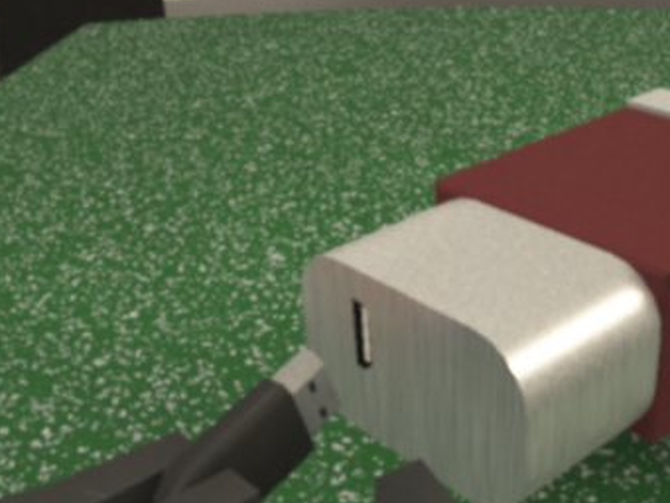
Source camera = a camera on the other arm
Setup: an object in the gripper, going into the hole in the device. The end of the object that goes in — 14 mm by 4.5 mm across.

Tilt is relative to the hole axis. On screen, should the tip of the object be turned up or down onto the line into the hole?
down
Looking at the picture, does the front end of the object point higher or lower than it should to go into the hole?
higher
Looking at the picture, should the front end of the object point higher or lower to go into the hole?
lower
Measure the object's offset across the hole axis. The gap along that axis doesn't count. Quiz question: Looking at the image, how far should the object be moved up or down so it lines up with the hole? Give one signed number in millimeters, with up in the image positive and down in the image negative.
+4.1 mm
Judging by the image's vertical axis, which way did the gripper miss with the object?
Down
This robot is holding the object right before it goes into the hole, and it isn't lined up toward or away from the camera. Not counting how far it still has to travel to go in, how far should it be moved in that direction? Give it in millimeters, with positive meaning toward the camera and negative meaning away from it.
-1.3 mm
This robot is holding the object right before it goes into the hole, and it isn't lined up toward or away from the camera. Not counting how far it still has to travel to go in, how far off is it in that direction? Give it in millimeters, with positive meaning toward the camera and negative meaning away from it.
+1.3 mm
